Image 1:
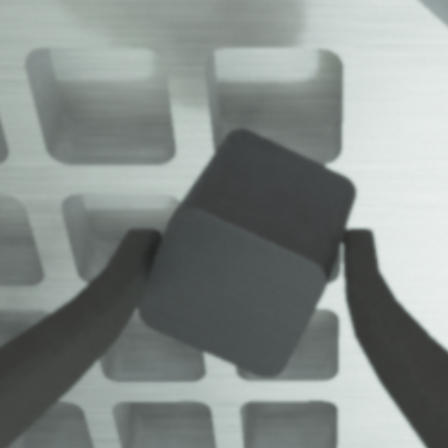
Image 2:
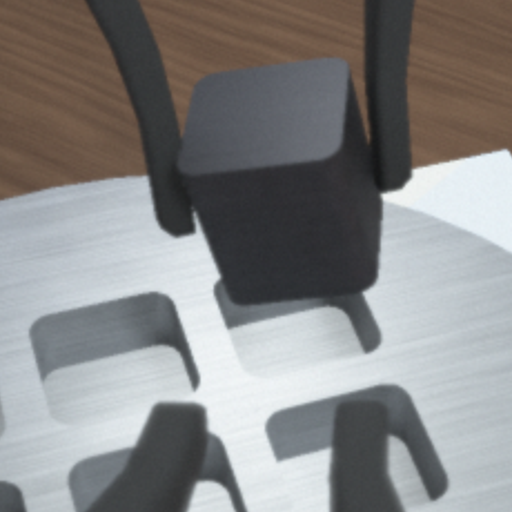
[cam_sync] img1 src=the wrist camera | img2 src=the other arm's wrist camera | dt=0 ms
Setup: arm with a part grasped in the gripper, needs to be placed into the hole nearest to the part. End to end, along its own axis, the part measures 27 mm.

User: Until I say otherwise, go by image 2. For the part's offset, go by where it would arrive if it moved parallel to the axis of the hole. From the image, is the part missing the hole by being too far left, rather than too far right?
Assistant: No
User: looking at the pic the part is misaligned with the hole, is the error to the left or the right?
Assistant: to the right
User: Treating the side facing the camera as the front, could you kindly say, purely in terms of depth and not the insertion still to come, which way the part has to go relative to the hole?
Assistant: Toward the back
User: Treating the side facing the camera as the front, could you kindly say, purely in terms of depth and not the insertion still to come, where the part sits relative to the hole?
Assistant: In front of it
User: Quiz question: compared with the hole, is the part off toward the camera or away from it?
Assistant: Toward it
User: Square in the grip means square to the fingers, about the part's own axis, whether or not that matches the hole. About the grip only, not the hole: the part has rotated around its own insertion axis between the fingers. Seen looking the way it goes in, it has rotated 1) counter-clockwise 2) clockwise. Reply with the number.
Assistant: 2
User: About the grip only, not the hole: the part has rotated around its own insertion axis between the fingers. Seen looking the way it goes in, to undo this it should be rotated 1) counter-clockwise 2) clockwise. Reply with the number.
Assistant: 1
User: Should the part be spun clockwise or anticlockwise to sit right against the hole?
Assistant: anticlockwise
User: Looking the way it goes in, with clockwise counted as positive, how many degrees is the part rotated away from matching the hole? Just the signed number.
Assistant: +22
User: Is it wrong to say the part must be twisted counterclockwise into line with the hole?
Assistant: No
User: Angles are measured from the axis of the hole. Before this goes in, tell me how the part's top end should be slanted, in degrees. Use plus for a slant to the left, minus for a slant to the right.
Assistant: -13°
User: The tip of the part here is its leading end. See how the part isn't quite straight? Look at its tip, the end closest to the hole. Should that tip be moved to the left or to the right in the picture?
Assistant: Left
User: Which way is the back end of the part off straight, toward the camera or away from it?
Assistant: Away from the camera, by 4°.
